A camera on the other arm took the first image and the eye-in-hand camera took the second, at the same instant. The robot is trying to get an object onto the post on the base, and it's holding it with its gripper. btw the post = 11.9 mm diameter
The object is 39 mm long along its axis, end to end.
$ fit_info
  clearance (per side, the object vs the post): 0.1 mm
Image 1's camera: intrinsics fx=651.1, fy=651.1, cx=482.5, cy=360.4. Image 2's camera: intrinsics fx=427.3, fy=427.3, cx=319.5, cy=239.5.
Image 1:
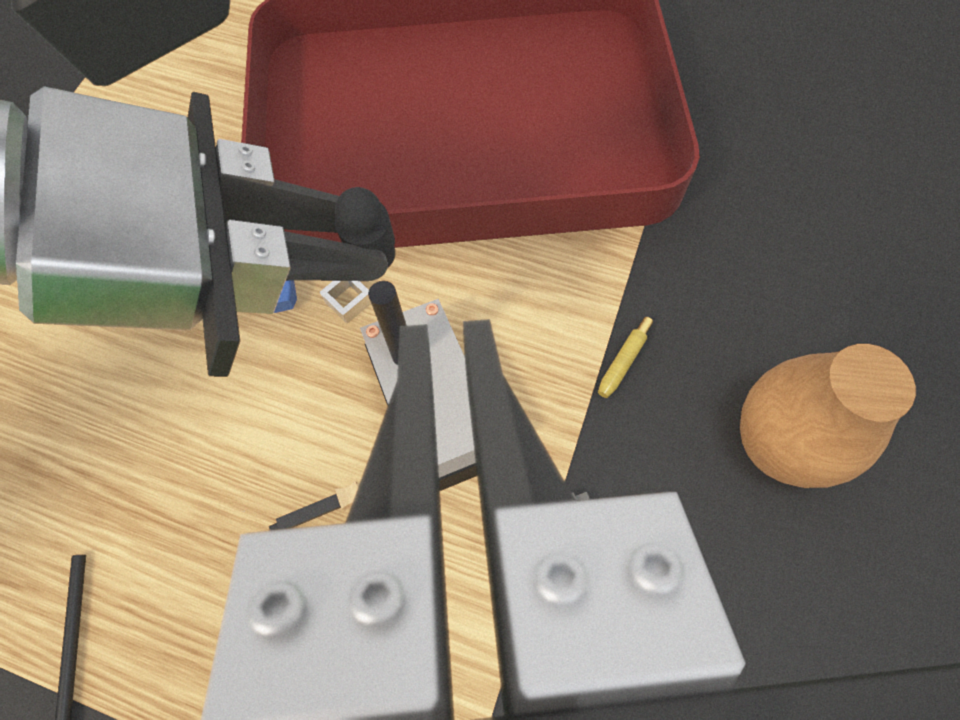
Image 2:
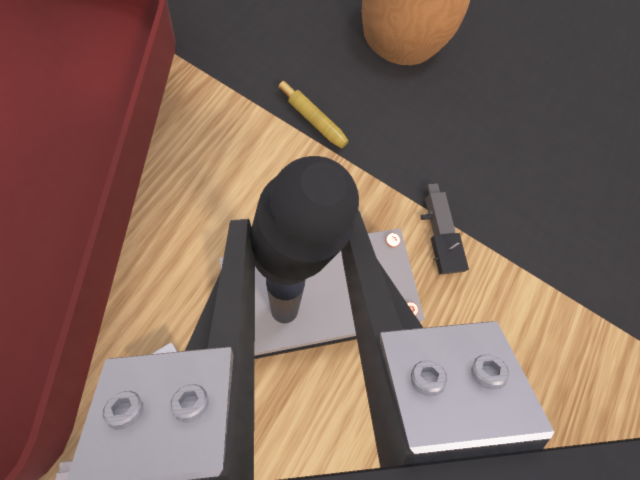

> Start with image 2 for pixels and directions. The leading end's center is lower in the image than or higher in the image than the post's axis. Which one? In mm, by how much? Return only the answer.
higher, 1.7 mm
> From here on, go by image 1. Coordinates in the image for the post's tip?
(382, 292)
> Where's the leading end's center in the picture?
(373, 253)
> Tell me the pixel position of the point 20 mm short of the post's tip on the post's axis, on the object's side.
(372, 265)
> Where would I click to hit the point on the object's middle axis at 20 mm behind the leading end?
(364, 227)
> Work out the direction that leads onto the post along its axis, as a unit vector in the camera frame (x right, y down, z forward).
[0.05, 0.45, 0.89]
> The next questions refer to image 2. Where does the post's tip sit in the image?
(285, 280)
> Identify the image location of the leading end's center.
(286, 251)
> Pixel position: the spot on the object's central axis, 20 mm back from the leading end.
(301, 222)
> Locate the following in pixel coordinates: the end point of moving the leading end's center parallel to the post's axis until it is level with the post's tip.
(285, 275)
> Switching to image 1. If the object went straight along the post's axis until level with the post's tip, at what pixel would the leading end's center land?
(386, 291)
